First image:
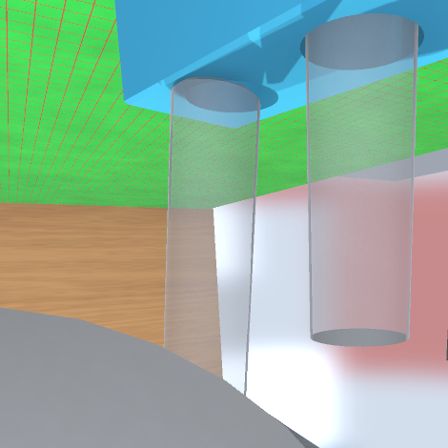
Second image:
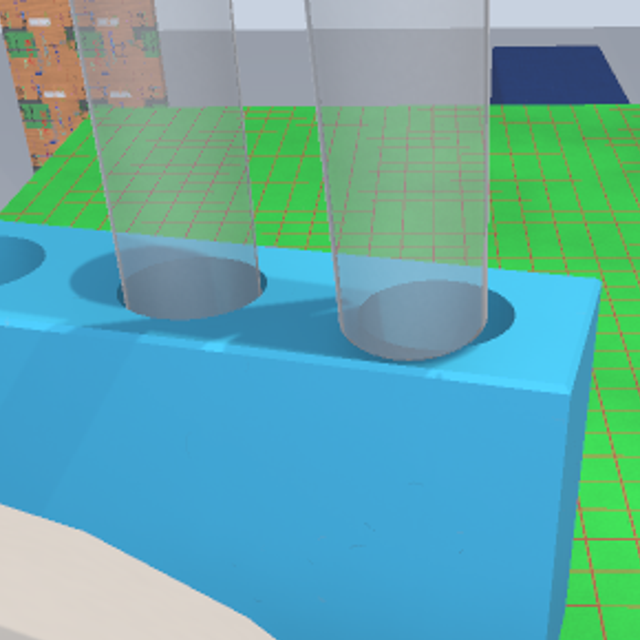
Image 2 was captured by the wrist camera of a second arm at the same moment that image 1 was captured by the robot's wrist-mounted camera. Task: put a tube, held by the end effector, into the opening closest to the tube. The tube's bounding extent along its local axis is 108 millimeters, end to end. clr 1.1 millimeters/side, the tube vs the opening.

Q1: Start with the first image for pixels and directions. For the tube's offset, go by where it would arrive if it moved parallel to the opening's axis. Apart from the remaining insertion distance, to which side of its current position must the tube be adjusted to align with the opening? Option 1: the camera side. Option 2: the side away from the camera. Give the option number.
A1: 2
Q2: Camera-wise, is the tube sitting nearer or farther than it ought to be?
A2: nearer
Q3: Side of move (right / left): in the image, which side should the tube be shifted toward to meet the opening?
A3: Right
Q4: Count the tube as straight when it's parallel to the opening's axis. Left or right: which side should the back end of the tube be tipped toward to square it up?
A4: Right
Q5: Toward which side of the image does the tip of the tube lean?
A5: Right
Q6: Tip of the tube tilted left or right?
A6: Right
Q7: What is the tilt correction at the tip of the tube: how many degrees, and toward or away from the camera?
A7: 5° toward the camera
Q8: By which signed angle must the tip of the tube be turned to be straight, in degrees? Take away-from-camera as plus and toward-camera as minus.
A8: -5°
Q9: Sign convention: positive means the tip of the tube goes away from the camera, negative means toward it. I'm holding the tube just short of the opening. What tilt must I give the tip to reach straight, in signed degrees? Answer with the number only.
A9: -5
